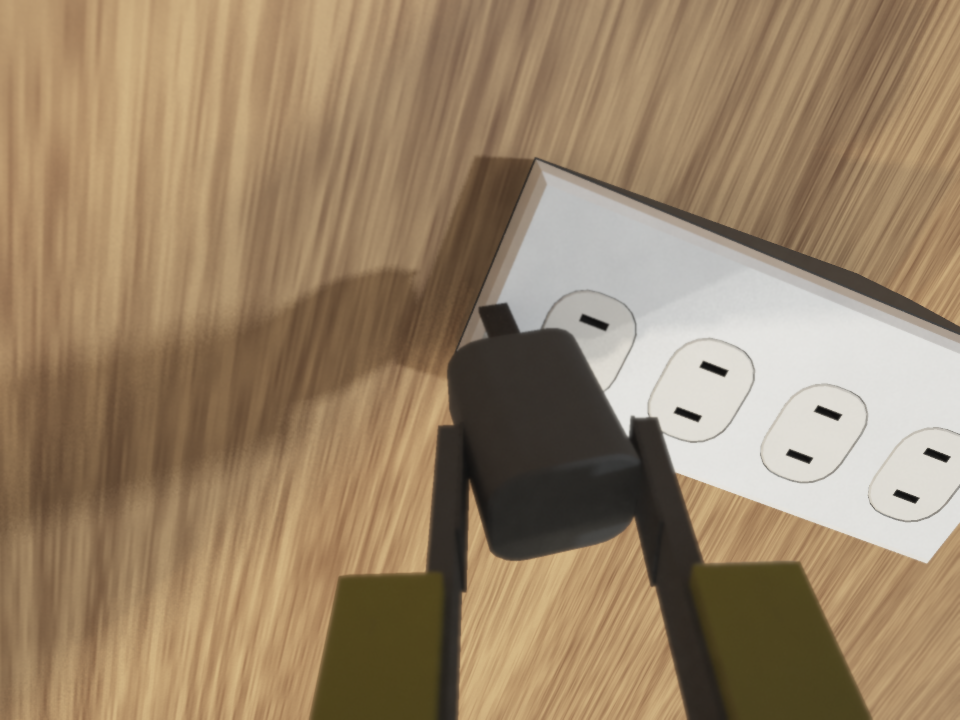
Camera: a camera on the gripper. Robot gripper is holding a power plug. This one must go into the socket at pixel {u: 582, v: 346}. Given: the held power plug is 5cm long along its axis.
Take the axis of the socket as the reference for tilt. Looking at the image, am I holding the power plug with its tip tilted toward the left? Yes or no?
Yes

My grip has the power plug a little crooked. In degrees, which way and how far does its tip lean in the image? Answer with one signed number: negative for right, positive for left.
10°

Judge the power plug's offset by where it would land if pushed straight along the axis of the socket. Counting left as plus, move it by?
-19.1 mm

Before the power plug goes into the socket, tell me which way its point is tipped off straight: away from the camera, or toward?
Toward

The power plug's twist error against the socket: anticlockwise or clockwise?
The twist error is anticlockwise.

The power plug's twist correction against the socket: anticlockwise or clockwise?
The twist correction is clockwise.

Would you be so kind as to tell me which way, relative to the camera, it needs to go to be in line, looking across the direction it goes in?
Away from the camera

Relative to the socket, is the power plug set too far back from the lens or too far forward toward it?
Too far forward toward the lens, 9.5 mm.
